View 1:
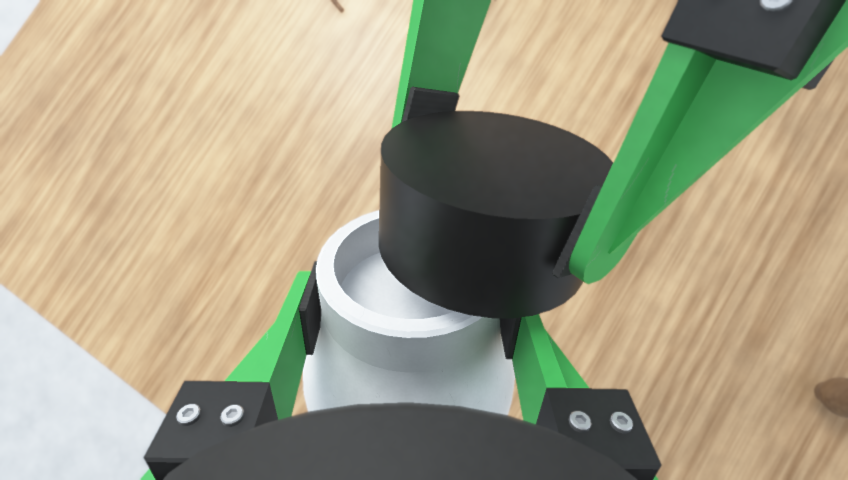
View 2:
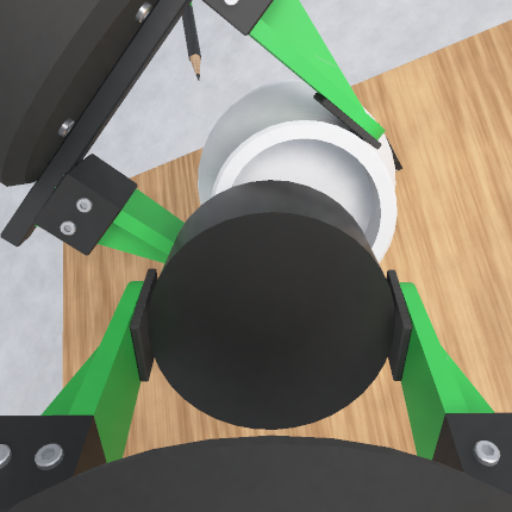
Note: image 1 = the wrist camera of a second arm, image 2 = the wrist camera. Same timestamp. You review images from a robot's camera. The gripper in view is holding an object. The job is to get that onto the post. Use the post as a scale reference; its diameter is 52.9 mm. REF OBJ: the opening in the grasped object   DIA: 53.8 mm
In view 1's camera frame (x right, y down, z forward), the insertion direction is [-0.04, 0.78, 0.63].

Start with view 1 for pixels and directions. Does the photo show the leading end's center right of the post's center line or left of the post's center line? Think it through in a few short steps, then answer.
Leading end at (481, 244), post at (412, 259)
Gap along the axis ≈ 3.3 mm
Pushed straight on, it lands at (479, 252)
Its miss has a component of 66.5 px right
Scale that way ≈ 3.55 px/mm
Offset = 66.5 / 3.55 = 18.7 mm
=> Right

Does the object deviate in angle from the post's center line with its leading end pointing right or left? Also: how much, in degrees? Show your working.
Leading end at (481, 244)
20 mm back along its center line: (493, 181)
If it were straight, that would be at (490, 183)
The difference has a component of 2.9 px right
At about 3.96 px/mm, that's 2.9 / 3.96 = 0.7 mm
Its rear end leans asin(0.7 / 20) = 2° that way, so its leading end points left
=> Left, 2°

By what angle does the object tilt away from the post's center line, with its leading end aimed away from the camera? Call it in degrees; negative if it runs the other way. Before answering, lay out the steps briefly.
If it were straight, the object would be seen about 51° from end-on
It's seen about 54° from end-on
Its rear end leans 54 - 51 = 3° farther from the camera, so its leading end points closer to the camera
=> -3

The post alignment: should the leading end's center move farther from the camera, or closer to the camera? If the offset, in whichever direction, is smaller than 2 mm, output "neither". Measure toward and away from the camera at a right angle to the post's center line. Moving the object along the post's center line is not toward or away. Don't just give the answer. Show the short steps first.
View 1: leading end at (481, 244), post at (412, 259)
View 2: leading end at (271, 279), post at (303, 216)
Let g be the gap along the axis, d the offset away from view 1's camera, and s the offset to the right in view 1
s ≈ 18.7 mm
In view 1 it looks 4.7 mm out along the axis: 0.75 g + 0.66 d - 0.07 s = 4.7
In view 2 it looks 15.3 mm out along the axis: 0.26 g + 0.8 d + 0.54 s = 15.3
Solving: g = 3.2 mm, d = 5.5 mm
=> Closer
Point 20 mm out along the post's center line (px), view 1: (414, 199)
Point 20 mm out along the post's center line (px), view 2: (308, 237)
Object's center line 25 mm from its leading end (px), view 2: (272, 323)
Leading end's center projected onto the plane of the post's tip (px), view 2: (271, 274)

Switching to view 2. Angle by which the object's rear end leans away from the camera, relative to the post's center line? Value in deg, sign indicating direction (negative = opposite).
4

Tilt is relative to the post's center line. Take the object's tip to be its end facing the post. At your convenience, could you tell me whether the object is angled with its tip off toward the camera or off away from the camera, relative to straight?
Toward
